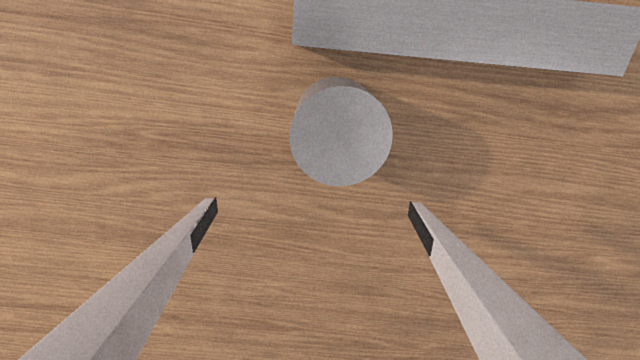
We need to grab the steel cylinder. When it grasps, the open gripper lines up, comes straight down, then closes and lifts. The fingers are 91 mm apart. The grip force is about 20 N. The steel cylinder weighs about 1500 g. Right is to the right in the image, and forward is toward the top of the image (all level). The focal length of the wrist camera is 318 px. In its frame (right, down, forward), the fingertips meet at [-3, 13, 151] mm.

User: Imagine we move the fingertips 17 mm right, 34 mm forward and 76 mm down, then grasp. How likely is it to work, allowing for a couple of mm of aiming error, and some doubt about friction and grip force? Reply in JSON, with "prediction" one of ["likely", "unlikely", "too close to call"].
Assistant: {"prediction": "too close to call"}

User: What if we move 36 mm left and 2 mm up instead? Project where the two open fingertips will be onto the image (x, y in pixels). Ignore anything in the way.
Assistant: [137, 207] and [332, 210]

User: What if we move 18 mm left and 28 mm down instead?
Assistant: [200, 181] and [363, 184]

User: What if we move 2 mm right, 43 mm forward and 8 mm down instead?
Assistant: [215, 109] and [419, 114]

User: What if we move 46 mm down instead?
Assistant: [239, 169] and [388, 172]
